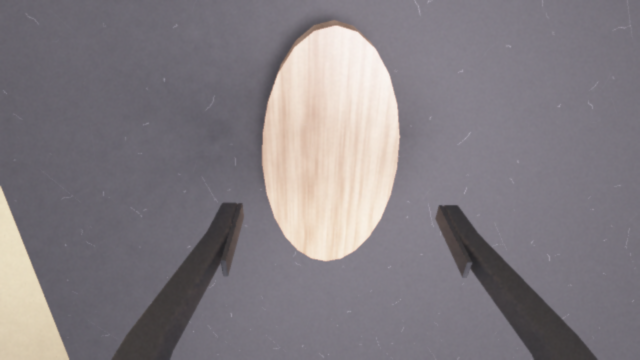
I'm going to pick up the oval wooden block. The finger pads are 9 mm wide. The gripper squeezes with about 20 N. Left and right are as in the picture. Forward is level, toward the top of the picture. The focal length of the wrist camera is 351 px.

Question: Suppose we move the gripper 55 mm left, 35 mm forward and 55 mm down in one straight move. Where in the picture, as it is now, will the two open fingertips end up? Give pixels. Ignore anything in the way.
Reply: [158, 106] and [328, 109]

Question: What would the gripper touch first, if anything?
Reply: The oval wooden block

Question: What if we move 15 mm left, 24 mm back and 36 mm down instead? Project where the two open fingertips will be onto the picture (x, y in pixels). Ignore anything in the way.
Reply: [233, 206] and [389, 208]

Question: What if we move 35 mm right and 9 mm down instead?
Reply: [311, 198] and [495, 201]

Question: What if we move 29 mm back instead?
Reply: [249, 251] and [427, 253]

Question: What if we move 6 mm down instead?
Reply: [245, 202] and [433, 204]

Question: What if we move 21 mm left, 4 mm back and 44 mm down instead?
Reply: [222, 172] and [381, 174]

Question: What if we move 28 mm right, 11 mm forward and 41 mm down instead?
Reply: [299, 152] and [465, 154]

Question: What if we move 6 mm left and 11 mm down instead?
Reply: [236, 197] and [420, 199]

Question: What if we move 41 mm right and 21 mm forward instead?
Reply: [323, 174] and [527, 176]
